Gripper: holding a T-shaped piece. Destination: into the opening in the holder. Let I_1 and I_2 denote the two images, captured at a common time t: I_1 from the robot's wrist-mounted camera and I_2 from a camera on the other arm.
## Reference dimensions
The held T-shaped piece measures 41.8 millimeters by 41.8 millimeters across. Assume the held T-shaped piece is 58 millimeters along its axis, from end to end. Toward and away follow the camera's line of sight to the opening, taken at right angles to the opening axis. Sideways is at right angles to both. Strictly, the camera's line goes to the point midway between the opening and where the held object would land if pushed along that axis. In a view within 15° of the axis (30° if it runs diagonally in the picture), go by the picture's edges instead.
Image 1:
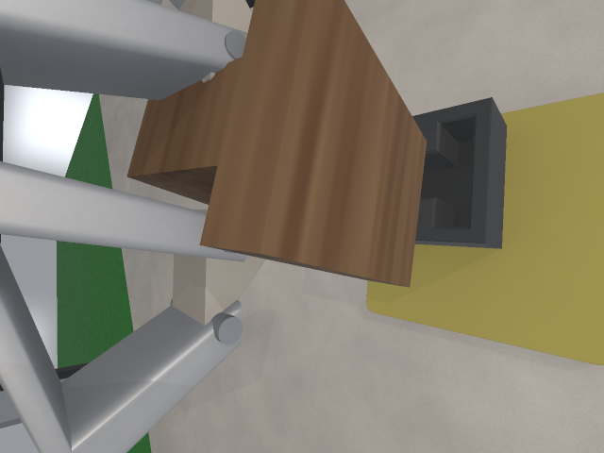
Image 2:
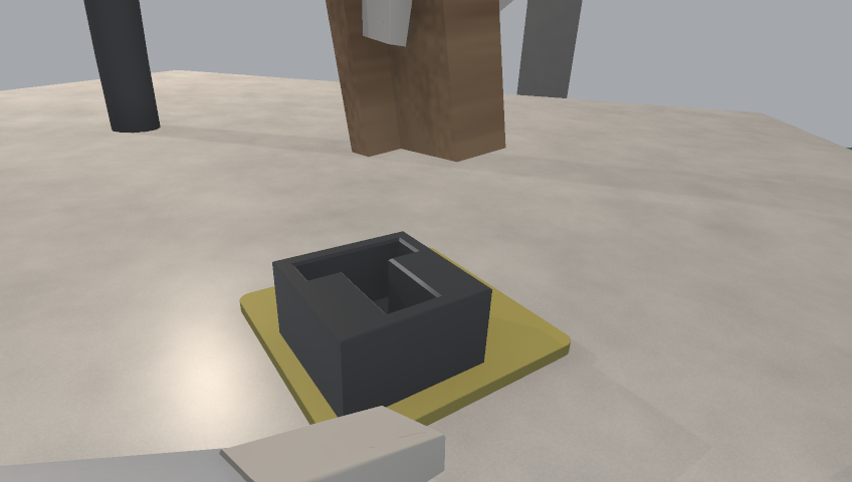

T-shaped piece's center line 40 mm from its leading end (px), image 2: (425, 7)
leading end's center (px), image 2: (439, 146)
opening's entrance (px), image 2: (378, 274)
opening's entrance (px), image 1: (414, 176)
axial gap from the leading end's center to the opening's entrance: 41.7 mm
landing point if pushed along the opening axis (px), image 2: (433, 262)
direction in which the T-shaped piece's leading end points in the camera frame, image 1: [0.58, 0.23, 0.78]

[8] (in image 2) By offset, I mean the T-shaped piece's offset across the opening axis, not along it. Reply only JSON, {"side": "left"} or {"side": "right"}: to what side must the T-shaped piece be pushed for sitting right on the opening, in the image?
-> {"side": "left"}

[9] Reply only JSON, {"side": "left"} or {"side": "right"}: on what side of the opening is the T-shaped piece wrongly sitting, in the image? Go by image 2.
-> {"side": "right"}
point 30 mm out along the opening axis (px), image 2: (378, 189)
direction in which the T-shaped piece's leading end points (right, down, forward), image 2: [0.11, 0.91, 0.40]

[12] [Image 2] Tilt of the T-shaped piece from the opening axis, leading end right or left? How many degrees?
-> right, 9°

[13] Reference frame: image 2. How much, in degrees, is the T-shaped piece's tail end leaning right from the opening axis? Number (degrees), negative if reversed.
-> -9
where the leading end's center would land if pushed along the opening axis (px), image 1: (406, 226)
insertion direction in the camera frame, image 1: [0.68, 0.12, 0.73]
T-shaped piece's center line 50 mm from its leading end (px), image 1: (230, 140)
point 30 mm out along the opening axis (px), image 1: (379, 155)

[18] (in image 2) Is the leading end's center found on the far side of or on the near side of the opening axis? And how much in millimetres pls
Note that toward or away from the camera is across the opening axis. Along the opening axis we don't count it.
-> far side, 9.9 mm
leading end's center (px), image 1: (351, 210)

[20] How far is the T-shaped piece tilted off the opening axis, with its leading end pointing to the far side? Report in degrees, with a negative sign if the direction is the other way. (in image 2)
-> -1

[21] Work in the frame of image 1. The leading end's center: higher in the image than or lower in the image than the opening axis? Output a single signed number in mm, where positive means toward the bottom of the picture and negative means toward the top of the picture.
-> +20.1

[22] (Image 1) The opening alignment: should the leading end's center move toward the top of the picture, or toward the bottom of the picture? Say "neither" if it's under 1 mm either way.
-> up

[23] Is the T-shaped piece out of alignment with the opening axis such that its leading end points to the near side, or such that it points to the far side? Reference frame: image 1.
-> far side

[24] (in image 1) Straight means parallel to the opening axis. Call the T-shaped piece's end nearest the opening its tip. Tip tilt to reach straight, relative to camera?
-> 3° toward the camera.
